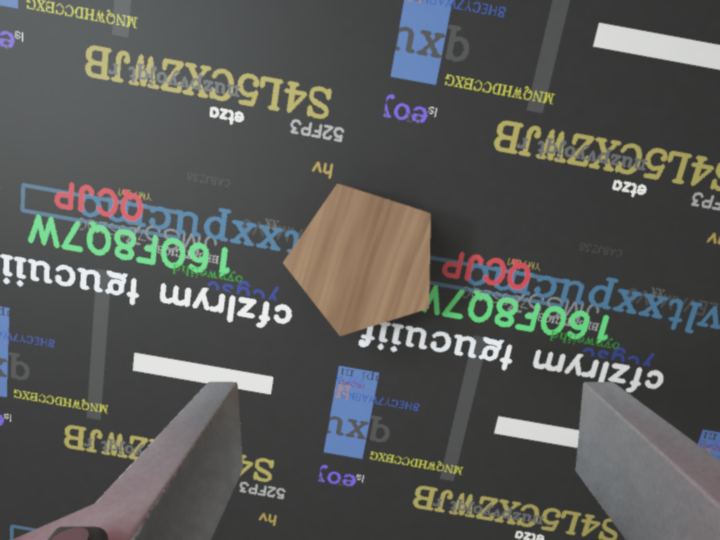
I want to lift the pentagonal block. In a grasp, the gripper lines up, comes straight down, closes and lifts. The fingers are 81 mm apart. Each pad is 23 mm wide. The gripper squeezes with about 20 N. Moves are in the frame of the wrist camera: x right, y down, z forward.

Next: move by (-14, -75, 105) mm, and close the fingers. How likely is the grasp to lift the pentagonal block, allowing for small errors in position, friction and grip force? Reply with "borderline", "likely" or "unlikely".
borderline

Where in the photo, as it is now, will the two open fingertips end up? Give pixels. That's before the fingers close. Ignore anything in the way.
(270, 191) and (439, 190)

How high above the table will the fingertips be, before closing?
5 mm
